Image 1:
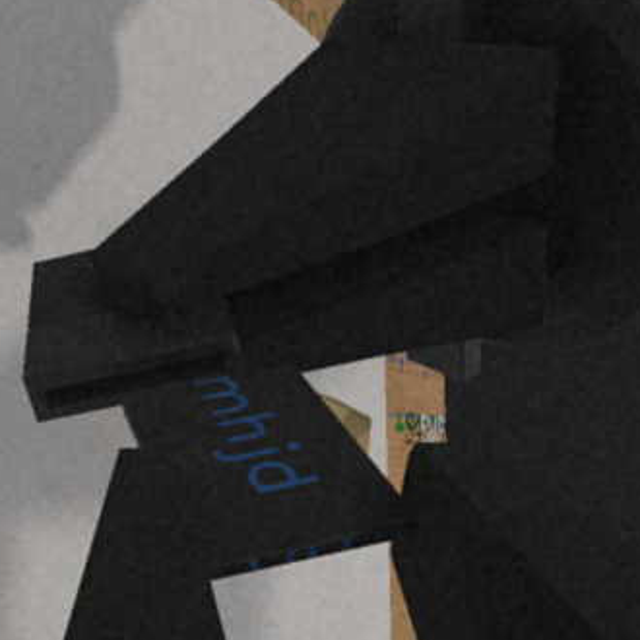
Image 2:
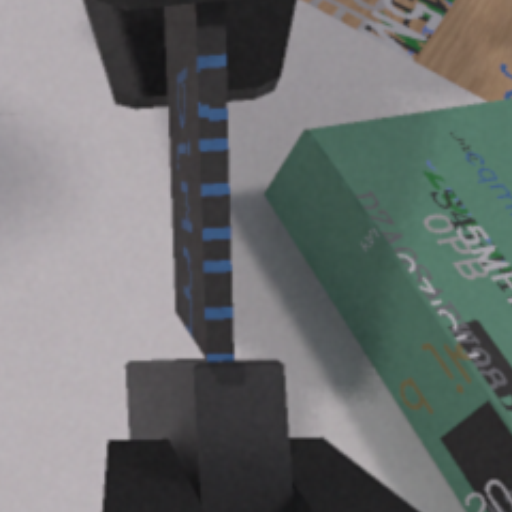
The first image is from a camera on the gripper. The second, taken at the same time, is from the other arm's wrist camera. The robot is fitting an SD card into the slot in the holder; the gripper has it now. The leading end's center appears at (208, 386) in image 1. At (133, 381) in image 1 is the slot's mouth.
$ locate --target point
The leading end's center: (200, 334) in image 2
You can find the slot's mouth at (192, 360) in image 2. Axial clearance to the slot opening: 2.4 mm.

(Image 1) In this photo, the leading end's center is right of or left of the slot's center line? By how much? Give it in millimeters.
Right, 9.9 mm
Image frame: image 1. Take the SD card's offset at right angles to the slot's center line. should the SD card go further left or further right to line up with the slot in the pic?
further left
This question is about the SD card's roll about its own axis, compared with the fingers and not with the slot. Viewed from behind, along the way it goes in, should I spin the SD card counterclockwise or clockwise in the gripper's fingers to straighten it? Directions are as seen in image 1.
clockwise
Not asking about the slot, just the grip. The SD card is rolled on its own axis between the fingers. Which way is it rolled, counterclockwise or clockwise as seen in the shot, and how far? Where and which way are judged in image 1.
Counterclockwise, 4°
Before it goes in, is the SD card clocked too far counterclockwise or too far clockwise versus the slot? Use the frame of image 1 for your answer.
clockwise
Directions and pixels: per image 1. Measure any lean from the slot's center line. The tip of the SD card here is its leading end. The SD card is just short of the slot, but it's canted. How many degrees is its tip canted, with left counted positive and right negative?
+11°
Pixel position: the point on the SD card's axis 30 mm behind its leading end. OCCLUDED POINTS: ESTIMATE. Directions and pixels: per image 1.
(302, 539)
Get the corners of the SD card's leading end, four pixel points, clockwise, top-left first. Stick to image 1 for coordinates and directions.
(121, 396), (293, 363), (292, 376), (122, 409)
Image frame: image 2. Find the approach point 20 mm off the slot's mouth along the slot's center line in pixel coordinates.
(180, 162)
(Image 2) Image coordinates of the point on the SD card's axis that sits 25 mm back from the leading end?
(191, 49)
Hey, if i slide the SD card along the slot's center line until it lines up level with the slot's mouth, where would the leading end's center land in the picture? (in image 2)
(202, 361)
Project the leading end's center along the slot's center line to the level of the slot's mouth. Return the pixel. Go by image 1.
(205, 376)
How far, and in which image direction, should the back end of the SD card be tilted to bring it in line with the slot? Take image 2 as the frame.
2° to the left
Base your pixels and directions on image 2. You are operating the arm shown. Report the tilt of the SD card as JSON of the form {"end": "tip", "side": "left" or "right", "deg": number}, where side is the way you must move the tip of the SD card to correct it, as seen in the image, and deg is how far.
{"end": "tip", "side": "right", "deg": 2}
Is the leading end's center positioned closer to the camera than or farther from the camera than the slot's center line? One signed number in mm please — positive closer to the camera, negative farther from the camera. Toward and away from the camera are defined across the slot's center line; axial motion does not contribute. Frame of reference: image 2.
9.9
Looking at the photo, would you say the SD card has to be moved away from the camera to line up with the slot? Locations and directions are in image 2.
Yes
